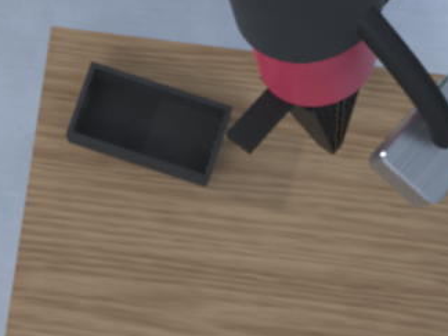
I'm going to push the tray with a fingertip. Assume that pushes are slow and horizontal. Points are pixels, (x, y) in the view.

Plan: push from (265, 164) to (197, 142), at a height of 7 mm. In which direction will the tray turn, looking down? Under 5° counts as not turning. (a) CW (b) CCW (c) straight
c
